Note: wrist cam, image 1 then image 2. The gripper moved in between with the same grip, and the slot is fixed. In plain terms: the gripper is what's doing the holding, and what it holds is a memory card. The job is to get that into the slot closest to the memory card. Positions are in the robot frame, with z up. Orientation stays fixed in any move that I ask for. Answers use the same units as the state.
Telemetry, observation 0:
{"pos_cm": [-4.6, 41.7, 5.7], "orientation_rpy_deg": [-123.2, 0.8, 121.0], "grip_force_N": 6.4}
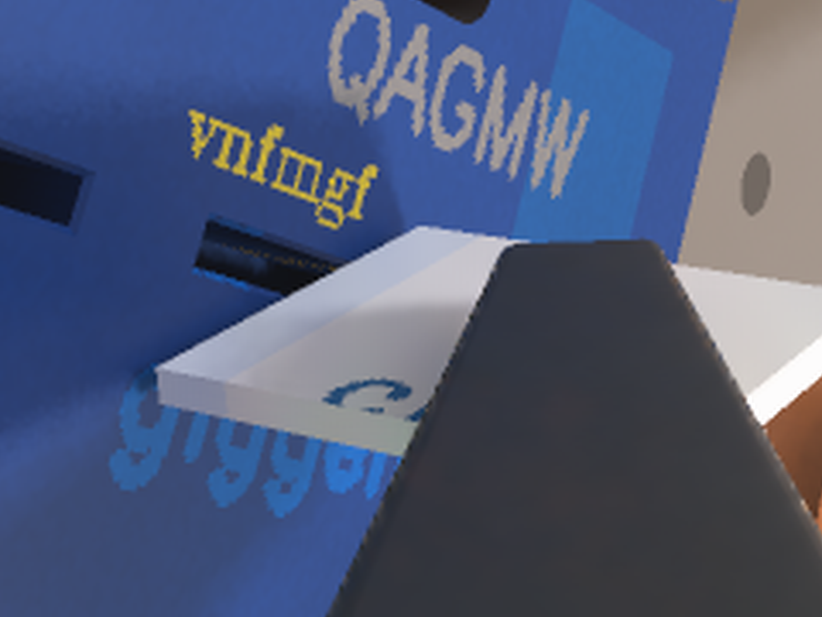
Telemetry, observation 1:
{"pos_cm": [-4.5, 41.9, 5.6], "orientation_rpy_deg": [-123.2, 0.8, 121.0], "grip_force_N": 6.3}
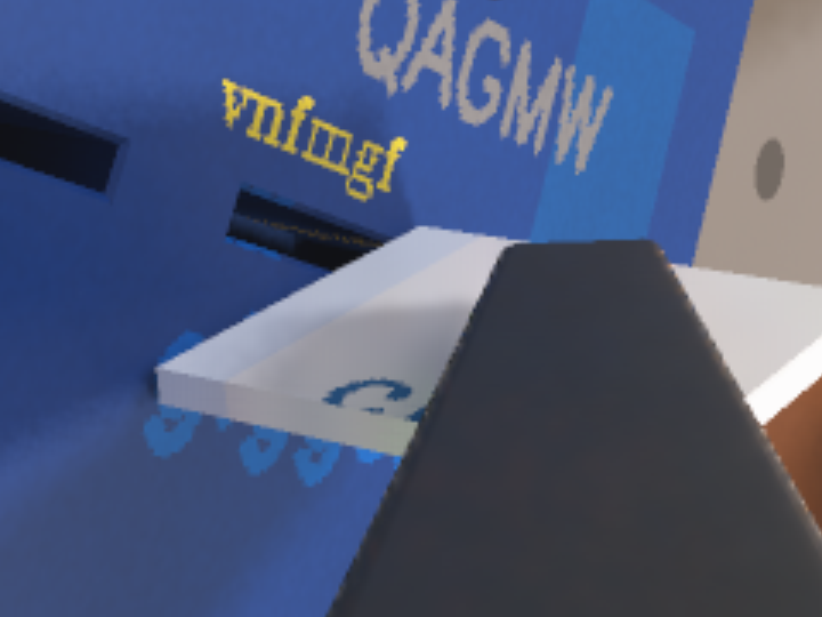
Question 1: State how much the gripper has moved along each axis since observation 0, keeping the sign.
[0.1, 0.2, -0.1]
